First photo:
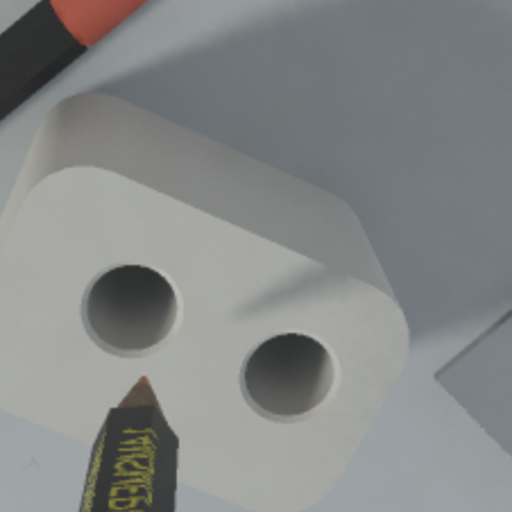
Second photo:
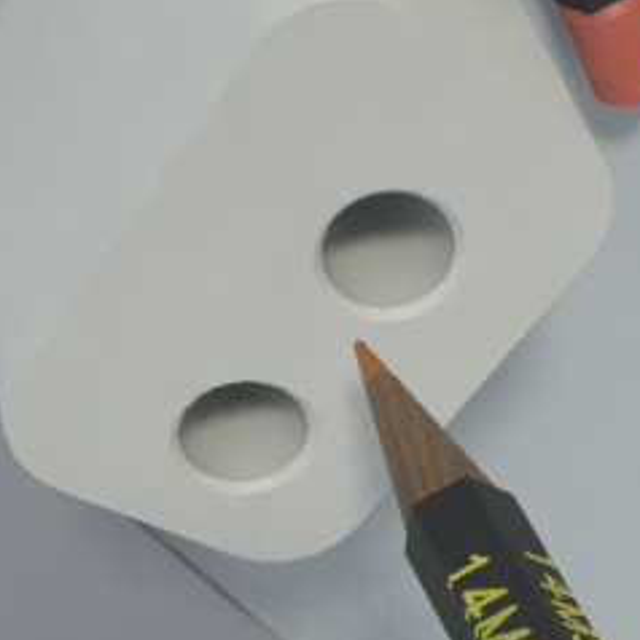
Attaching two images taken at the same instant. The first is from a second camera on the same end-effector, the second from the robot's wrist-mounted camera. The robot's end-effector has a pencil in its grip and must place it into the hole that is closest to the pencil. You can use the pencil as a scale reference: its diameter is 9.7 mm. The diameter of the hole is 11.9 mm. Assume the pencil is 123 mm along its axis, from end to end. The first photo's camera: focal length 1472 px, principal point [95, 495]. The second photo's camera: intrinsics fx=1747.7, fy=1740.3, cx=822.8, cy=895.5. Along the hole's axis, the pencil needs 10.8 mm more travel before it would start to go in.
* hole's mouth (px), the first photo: [132, 310]
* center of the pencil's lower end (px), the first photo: [144, 379]
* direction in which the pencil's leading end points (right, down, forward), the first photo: [0.07, -0.37, 0.92]
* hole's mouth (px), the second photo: [391, 257]
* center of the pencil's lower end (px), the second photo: [358, 344]
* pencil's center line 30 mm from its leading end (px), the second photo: [492, 583]
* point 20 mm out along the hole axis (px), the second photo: [452, 406]
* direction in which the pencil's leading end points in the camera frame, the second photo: [-0.46, -0.75, 0.47]
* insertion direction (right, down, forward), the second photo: [-0.37, -0.79, 0.48]
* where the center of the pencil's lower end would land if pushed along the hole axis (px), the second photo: [328, 265]
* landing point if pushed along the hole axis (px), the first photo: [143, 348]

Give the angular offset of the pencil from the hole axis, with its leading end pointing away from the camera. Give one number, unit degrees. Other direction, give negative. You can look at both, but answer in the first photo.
5

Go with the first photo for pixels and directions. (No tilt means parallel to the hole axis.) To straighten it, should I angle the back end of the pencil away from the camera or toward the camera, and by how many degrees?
Away from the camera, 5 degrees

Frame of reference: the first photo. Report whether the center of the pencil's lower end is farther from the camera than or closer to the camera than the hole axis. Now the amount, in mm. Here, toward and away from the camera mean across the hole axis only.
farther, 5.3 mm

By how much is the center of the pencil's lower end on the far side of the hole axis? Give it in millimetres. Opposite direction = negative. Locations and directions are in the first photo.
5.3

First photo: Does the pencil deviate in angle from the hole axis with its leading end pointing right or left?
right

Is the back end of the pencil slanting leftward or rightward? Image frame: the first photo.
It slants leftward.
